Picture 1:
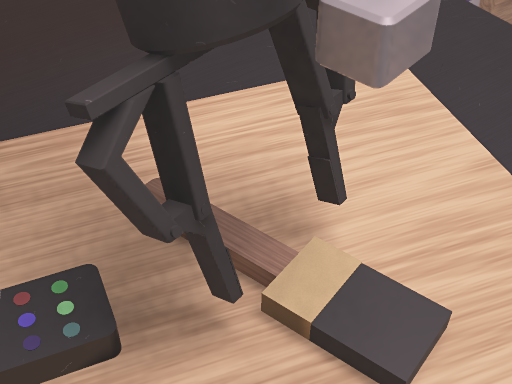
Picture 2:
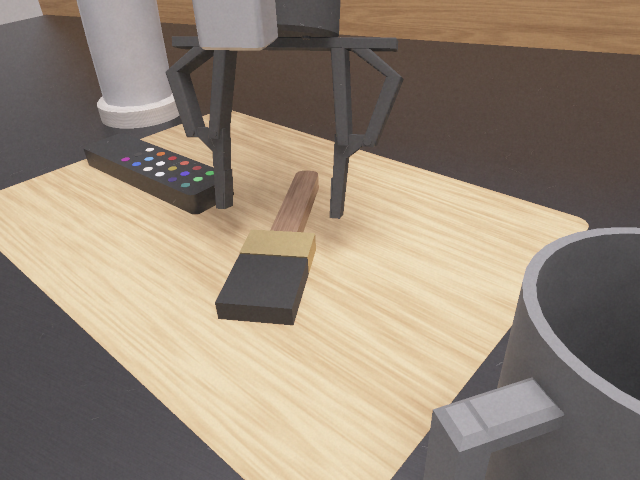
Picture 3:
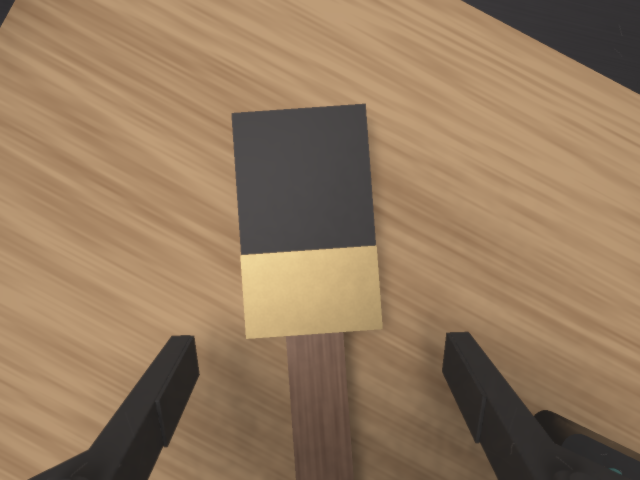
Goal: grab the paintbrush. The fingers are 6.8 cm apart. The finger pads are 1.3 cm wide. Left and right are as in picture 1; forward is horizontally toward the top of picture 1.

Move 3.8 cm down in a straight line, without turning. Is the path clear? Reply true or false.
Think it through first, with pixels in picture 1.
Path of the gripper's tip: (283, 243) to (280, 296)
Height above the table: 2.6 cm to -1.2 cm
After 2.5 cm, a finger hits the table at (214, 328).
Answer: false
